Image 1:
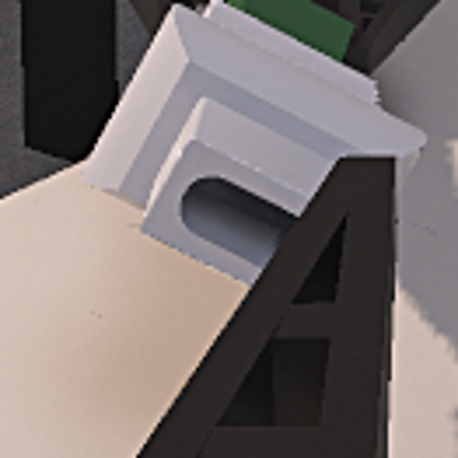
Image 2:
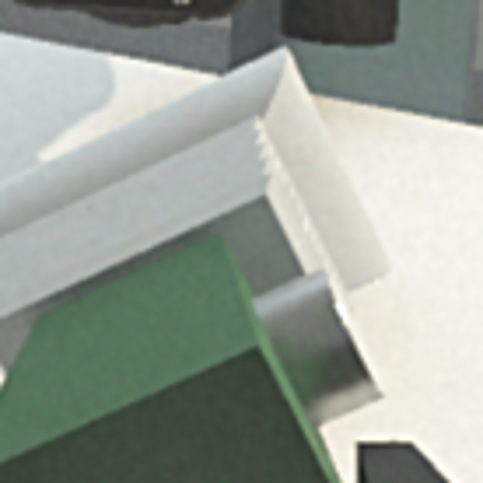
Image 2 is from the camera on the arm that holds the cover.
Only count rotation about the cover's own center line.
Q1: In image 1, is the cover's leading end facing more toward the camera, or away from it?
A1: Toward

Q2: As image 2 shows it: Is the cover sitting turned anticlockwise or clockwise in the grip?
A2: Anticlockwise
